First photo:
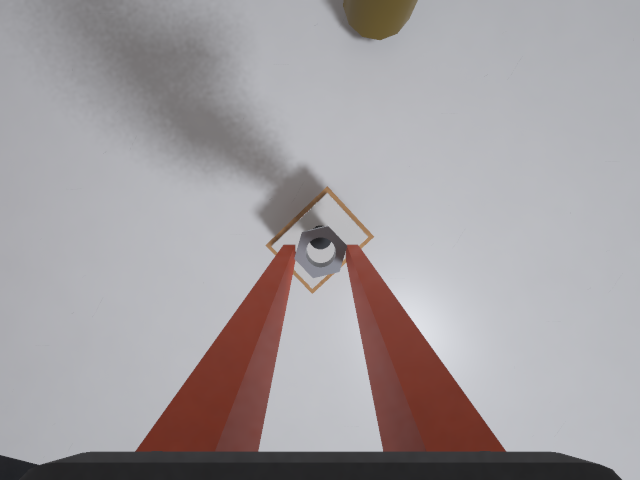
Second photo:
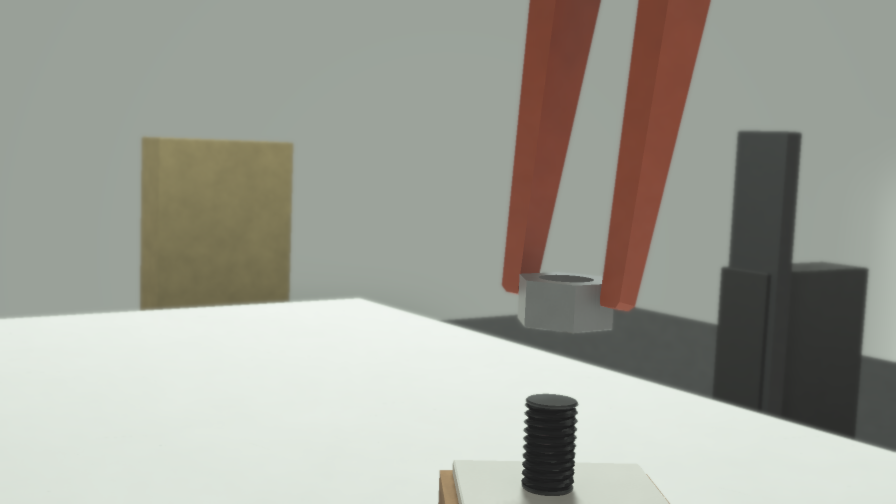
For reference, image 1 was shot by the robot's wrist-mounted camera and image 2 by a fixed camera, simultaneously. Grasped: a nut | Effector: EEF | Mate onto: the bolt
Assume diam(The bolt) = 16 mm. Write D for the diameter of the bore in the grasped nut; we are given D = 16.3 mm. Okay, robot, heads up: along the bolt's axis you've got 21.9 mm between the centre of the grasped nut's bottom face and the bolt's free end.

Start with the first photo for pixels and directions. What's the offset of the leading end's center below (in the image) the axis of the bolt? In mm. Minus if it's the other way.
4.7
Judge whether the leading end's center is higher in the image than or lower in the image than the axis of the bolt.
Lower
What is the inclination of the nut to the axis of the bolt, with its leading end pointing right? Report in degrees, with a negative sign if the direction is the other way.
0
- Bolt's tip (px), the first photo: (320, 238)
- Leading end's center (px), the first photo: (320, 249)
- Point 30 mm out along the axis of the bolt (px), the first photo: (320, 242)
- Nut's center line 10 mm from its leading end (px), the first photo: (320, 251)
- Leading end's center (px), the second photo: (563, 324)
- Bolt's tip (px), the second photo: (551, 399)
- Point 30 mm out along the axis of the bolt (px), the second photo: (557, 298)
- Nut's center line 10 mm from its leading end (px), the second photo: (565, 290)
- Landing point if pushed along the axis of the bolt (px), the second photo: (560, 396)
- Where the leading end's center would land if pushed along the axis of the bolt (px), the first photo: (320, 245)
